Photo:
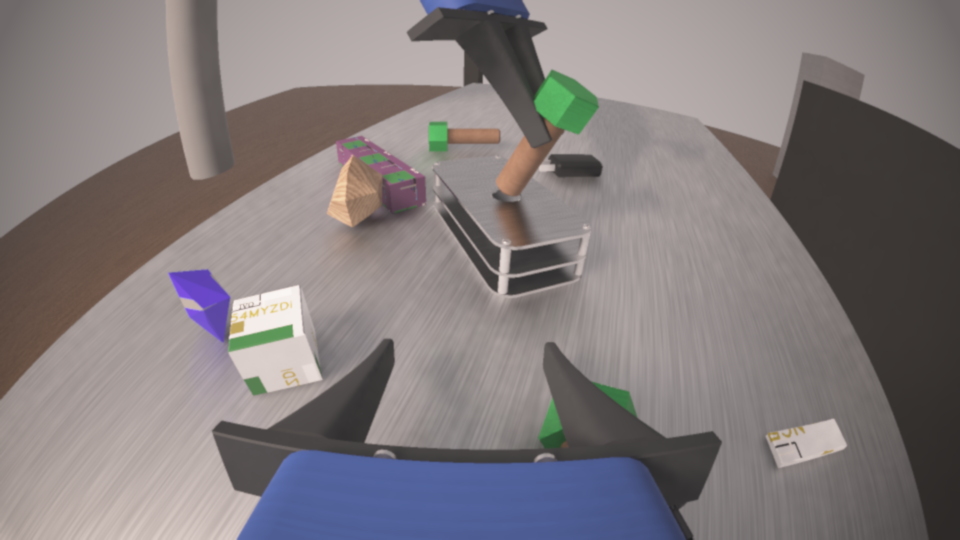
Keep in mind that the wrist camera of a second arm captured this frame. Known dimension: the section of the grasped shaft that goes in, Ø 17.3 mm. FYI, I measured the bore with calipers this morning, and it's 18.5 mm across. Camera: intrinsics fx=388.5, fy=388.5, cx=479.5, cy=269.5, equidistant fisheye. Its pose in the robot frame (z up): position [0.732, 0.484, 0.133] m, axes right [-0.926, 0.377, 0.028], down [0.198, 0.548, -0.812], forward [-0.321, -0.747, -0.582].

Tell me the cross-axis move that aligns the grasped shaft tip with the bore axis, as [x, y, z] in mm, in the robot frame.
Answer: [-0.6, -0.9, 0.0]

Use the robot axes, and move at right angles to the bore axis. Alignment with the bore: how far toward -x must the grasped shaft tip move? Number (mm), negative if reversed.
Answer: 0.6

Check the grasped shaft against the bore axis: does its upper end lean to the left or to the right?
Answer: right

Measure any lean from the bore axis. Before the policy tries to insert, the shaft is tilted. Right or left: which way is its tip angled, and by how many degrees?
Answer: Left, 25.0 degrees

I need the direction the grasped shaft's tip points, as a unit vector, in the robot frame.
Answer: [0.30, -0.35, -0.89]

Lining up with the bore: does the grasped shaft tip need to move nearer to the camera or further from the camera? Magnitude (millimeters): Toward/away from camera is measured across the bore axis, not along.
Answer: 1.1 mm further

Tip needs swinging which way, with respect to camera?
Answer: Toward the camera.

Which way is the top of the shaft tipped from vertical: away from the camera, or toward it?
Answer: toward

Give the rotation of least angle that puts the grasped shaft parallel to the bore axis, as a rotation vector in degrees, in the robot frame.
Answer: [21, 18, 0]

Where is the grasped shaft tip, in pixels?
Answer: x=506, y=188

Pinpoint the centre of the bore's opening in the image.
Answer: x=506, y=194

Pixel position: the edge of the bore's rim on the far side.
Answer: x=507, y=188

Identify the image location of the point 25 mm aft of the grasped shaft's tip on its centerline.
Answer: x=527, y=158

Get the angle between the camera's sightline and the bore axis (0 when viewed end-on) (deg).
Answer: 65.7

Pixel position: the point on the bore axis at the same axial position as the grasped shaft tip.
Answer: x=507, y=188

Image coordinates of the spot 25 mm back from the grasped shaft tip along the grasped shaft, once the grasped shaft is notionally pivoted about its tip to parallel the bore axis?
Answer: x=509, y=150

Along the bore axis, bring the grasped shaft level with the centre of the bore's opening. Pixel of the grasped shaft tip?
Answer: x=506, y=194
